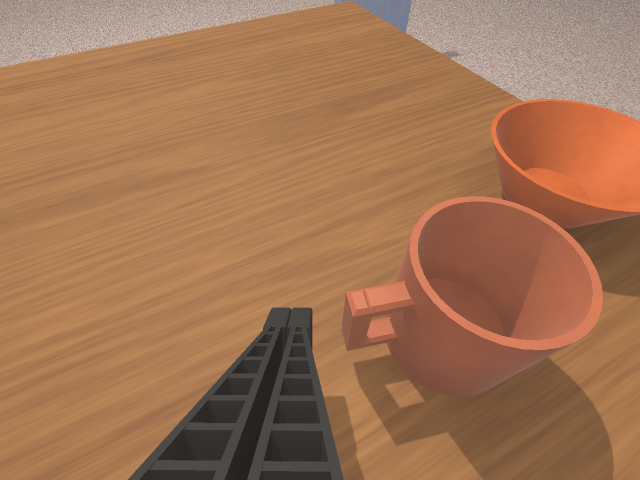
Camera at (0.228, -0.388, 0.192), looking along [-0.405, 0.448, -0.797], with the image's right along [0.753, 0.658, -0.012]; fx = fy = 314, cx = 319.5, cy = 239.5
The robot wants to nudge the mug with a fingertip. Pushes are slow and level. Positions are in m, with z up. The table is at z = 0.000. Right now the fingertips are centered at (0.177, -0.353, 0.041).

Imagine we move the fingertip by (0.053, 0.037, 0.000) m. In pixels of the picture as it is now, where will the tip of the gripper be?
(425, 340)

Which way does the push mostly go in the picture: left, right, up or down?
right

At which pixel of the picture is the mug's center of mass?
(452, 308)

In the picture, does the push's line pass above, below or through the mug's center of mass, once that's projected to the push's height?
Below it

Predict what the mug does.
It slides, and turns counterclockwise by about 15° (seen from above).
